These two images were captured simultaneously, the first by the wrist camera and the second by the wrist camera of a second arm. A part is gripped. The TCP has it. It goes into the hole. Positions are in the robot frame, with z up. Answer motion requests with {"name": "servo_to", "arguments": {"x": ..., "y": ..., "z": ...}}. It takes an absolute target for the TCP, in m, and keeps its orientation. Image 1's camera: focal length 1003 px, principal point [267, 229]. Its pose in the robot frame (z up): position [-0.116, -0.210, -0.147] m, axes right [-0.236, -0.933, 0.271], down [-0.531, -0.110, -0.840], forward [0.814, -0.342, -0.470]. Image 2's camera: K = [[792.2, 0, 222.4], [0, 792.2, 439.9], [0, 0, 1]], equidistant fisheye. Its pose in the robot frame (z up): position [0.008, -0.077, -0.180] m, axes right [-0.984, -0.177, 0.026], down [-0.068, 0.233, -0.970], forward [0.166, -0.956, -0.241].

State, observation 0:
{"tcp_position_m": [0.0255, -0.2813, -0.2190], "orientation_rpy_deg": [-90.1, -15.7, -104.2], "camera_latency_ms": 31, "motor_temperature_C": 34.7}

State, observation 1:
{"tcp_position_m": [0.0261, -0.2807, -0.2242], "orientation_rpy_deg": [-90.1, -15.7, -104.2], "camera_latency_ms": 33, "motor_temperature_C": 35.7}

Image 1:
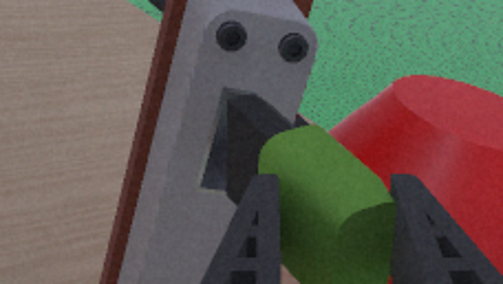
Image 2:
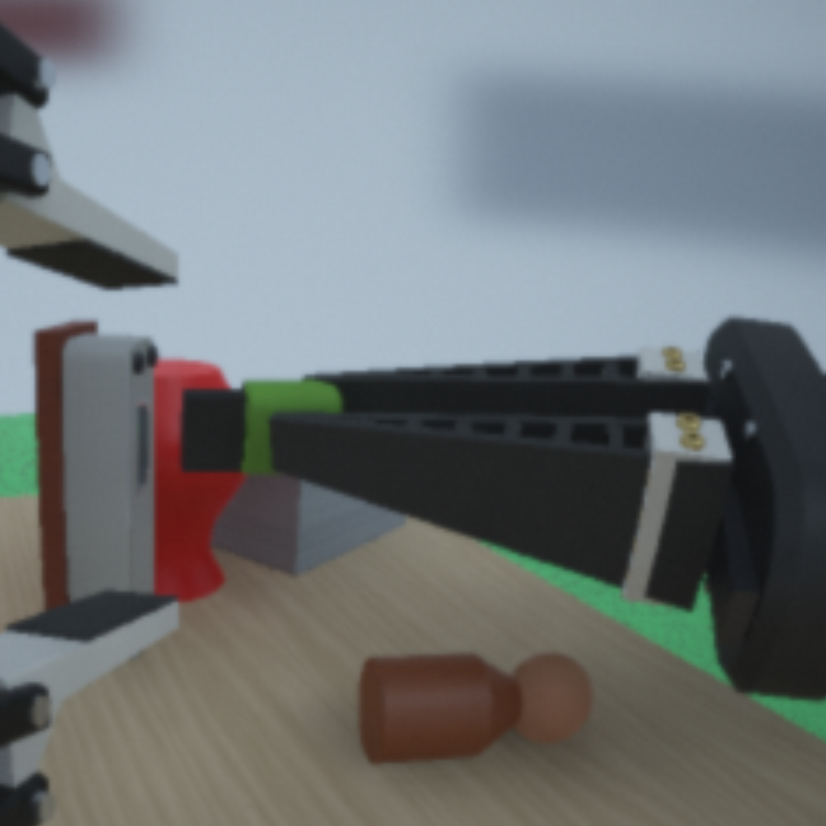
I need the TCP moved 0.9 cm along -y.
{"name": "servo_to", "arguments": {"x": 0.0261, "y": -0.2897, "z": -0.2242}}
